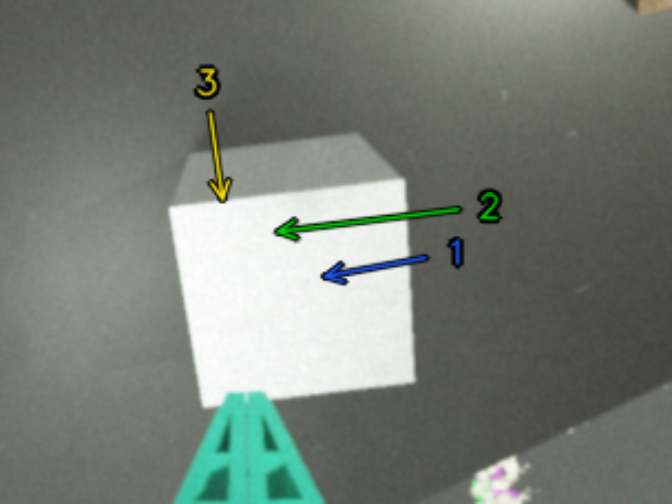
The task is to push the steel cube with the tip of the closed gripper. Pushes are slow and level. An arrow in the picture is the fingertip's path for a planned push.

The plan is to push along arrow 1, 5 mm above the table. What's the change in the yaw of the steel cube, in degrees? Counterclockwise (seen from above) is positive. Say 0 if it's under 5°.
-25
